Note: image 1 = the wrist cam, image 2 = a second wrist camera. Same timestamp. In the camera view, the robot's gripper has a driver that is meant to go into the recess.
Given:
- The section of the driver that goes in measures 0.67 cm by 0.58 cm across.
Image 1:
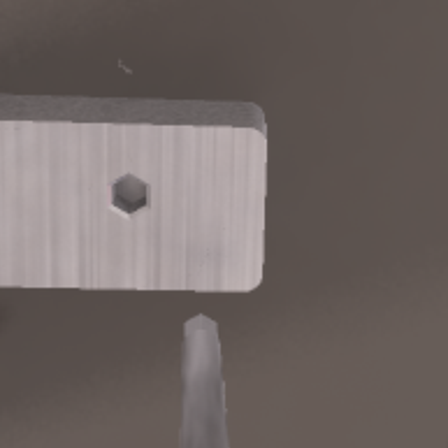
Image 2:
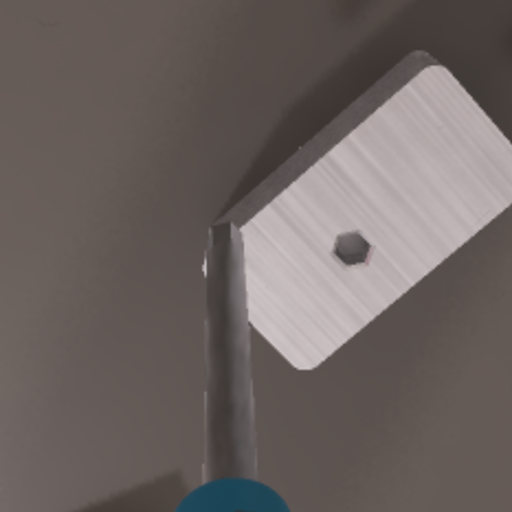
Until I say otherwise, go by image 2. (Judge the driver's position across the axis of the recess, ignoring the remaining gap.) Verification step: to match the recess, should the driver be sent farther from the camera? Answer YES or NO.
YES
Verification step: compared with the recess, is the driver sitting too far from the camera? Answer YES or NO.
NO
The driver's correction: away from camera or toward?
Away from the camera.
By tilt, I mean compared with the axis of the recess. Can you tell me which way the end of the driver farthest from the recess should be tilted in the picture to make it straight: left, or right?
Left
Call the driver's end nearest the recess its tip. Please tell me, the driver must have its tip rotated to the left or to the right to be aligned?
To the right.
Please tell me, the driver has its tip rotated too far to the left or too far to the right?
Too far to the left.
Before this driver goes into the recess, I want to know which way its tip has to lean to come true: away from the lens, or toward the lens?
Away from the lens
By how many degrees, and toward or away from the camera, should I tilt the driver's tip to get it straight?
6 degrees, away from the camera.
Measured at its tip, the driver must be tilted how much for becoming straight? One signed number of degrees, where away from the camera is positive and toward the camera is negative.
+6°
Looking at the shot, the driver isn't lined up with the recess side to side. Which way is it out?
Left
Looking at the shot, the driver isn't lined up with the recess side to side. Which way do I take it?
Right
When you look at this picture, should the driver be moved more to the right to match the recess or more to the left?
right
